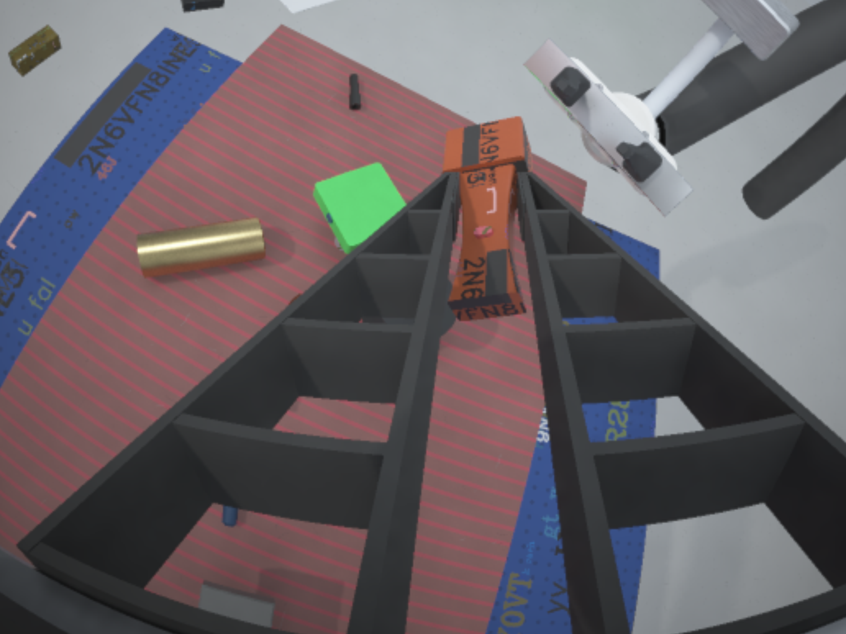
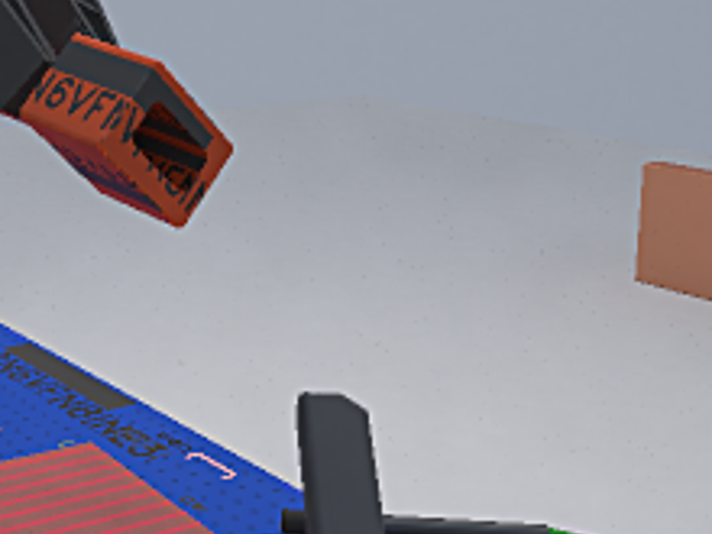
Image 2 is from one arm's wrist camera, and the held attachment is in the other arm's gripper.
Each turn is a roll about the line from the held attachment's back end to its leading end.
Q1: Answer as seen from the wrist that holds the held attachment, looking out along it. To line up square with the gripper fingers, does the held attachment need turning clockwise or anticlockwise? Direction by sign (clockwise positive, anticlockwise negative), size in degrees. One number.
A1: 15
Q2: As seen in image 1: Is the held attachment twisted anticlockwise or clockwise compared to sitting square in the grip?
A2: anticlockwise
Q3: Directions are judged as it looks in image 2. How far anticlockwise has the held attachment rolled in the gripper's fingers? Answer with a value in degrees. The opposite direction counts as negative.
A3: -15
